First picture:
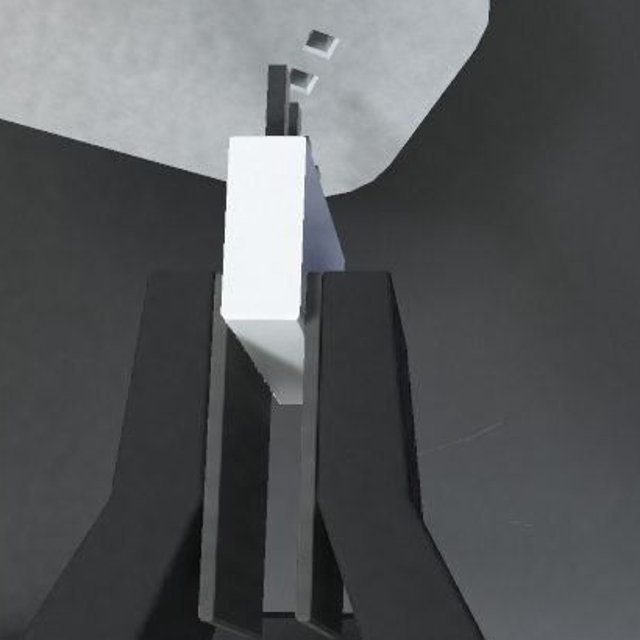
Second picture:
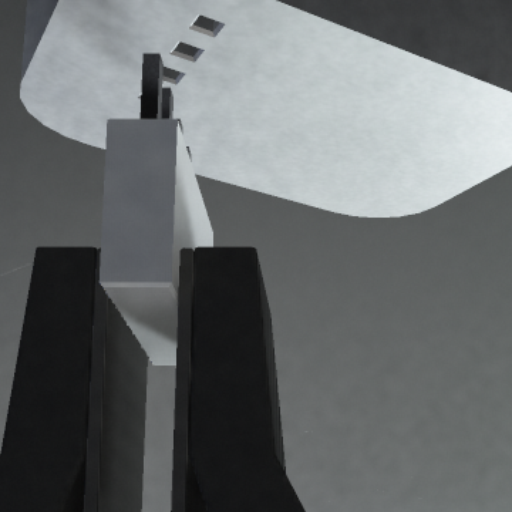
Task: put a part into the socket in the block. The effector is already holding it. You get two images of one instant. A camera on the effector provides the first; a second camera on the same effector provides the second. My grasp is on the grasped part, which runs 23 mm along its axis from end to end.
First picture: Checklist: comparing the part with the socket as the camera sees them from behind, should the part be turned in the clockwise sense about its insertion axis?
Yes
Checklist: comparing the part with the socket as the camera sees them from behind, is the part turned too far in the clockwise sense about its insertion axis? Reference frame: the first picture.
No
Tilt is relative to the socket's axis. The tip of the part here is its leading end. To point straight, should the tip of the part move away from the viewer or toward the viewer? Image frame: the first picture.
away
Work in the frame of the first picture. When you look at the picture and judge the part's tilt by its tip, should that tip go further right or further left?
The tip should go further left.
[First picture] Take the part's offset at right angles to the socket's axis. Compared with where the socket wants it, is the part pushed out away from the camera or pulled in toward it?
Pulled in
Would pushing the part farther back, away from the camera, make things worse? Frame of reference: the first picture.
No
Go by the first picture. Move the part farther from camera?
Yes
